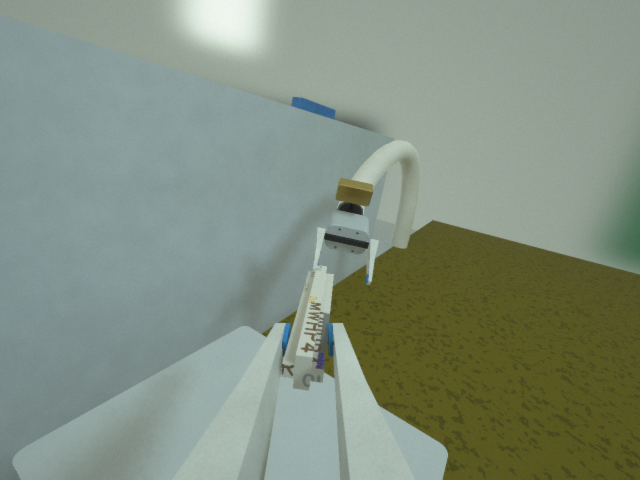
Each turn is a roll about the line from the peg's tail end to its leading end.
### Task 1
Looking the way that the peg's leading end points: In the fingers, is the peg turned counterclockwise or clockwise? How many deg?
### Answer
5.5 degrees clockwise
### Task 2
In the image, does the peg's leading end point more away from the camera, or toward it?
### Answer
away
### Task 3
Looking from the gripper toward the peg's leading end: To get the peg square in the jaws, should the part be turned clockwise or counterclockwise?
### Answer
counterclockwise
